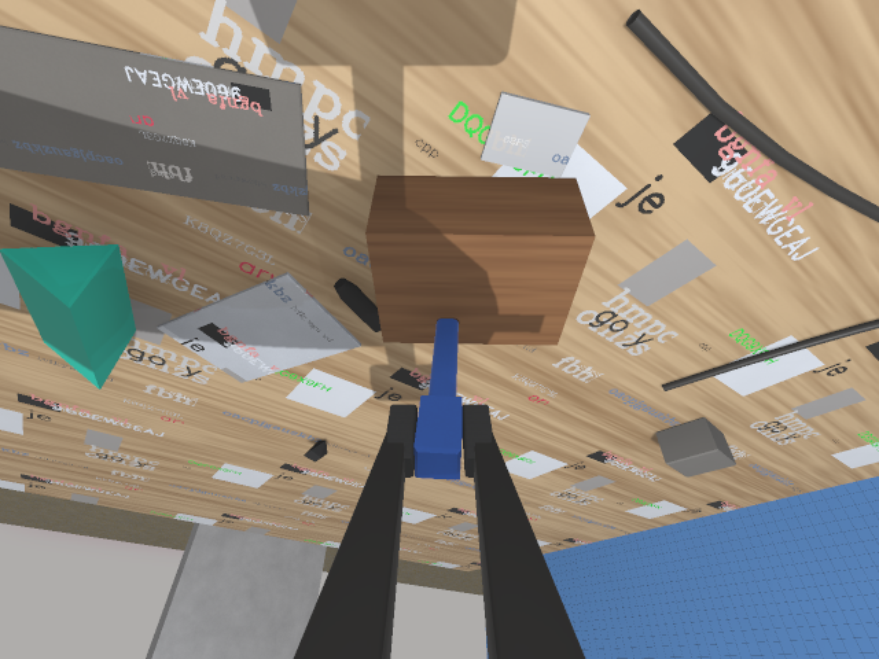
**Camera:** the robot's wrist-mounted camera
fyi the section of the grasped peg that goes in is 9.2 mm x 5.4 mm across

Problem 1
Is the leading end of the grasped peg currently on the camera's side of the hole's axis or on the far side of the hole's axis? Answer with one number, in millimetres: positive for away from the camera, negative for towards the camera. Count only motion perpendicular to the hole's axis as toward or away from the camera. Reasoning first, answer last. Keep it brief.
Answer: Tip at [447, 324], hole at [447, 322]
Gap along the axis ≈ 1.0 mm
Pushed straight in, it lands at [447, 322]
Its miss has a component of 0.0 px away from the camera
Scale that way ≈ 1.55 px/mm
Offset = 0.0 / 1.55 = 0.0 mm
Answer: 0.0
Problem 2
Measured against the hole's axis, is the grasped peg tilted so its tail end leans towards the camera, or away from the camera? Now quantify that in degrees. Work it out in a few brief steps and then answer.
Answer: If it were straight, the grasped peg would be seen about 50° from end-on
It's seen about 33° from end-on
Its tail end leans 50 - 33 = 17° towards the camera, so its tip points away from the camera
Answer: Towards, 17 deg
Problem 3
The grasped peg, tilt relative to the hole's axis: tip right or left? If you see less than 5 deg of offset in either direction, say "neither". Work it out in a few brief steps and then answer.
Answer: Tip at [447, 324]
50 mm back along its center line: [441, 408]
If it were straight, that would be at [446, 435]
The difference has a component of 5.0 px left
At about 3.01 px/mm, that's 5.0 / 3.01 = 1.7 mm
Its tail end leans asin(1.7 / 50) = 2° that way, so its tip points right
Answer: neither
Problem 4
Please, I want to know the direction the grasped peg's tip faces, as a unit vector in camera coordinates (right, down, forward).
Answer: [0.05, -0.55, 0.83]
